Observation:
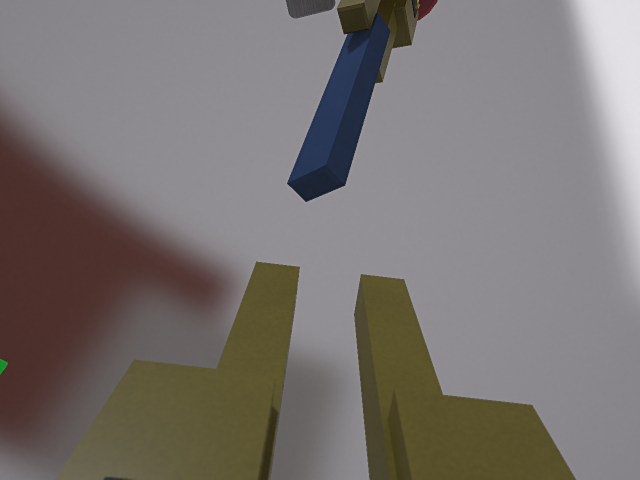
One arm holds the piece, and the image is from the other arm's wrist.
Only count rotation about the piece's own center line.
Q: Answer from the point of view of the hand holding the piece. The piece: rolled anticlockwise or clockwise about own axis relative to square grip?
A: Clockwise
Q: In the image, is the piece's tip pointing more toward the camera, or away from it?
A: Toward
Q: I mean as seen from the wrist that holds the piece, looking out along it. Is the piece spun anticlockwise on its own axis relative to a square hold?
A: No
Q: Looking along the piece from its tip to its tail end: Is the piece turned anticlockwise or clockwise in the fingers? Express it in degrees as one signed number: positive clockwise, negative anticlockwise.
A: -22
